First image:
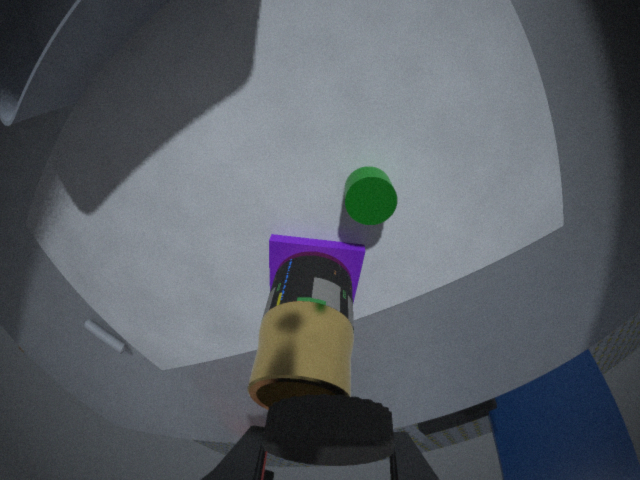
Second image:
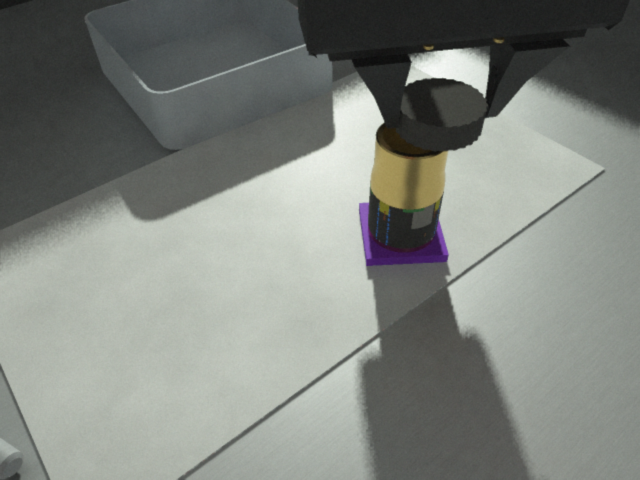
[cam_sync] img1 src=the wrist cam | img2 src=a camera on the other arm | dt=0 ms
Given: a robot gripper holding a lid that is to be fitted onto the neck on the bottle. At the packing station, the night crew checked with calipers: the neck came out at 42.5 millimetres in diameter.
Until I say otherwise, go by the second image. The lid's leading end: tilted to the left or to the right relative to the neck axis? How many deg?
0°

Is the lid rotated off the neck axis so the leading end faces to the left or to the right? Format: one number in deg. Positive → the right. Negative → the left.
0

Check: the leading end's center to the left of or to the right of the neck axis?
Right

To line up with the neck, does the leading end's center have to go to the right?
No
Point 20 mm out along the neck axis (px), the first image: x=292, y=446
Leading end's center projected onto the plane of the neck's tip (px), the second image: x=435, y=134
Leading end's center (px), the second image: x=437, y=124

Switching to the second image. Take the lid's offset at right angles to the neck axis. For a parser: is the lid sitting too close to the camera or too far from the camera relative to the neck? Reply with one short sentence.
It is too far from the camera.

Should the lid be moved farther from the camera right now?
No
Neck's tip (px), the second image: x=412, y=135
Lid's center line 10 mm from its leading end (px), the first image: x=328, y=442
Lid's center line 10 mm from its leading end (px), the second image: x=439, y=109
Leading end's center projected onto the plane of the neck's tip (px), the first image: x=330, y=405
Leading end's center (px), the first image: x=329, y=419
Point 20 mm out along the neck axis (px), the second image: x=416, y=104
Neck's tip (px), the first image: x=298, y=401
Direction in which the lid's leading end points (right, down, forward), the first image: [0.06, -0.53, 0.84]
